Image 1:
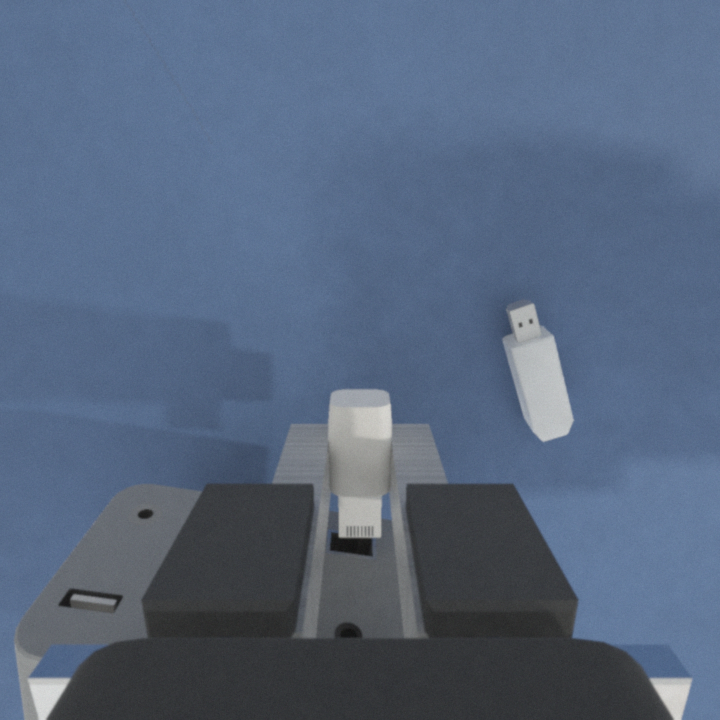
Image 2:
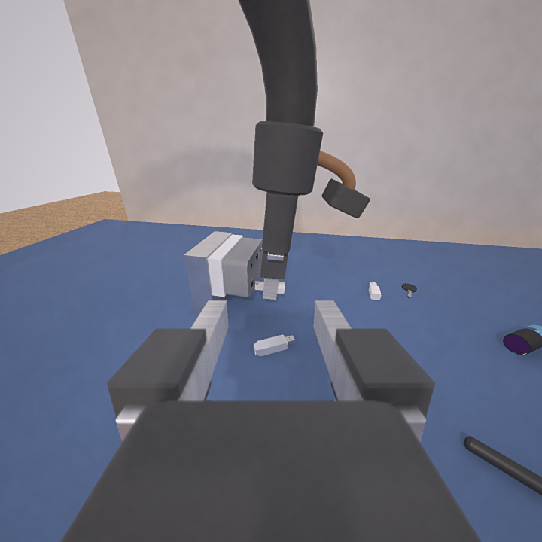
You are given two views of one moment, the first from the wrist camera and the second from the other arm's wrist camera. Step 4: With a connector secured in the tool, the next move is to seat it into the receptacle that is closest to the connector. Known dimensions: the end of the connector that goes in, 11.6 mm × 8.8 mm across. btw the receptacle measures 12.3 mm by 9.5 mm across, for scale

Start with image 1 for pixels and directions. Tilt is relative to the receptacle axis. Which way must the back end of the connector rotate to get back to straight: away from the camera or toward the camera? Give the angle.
Toward the camera, 3.3°

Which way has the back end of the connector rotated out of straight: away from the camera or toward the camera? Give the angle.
Away from the camera, 3.3°

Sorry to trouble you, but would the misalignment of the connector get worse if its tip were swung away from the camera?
No

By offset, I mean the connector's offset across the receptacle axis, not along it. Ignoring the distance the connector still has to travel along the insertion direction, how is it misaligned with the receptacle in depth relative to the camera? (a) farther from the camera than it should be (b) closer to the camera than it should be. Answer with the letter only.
a

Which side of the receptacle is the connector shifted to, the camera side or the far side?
The far side, 0.8 mm.

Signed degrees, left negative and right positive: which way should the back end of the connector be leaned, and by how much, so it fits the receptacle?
+10.8°

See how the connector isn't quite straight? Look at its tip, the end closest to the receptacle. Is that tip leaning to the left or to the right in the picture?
Right

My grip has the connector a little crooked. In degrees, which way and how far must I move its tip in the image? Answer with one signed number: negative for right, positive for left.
10.8°

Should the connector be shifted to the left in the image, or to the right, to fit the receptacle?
It should be shifted to the left.

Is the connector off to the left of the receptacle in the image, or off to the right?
It's off to the right.
